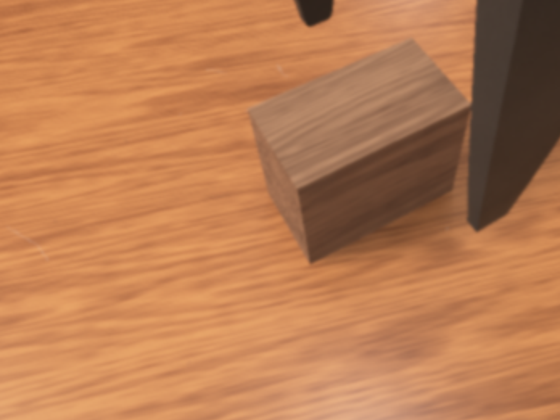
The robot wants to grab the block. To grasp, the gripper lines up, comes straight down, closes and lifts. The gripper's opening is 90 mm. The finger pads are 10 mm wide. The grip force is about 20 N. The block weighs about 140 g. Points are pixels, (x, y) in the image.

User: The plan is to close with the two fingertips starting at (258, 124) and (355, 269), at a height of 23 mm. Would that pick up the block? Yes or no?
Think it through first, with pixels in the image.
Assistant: Way in: clear.
The fingers overlap it by 43 mm from their tips.
Width at the pads: 44 mm
Once gripped, the pads press on it head-on.
Weight: about 140 g
Center of mass: (359, 153), 29 mm horizontally from the middle of where it's gripped
The pads can hold that.
Answer: Yes
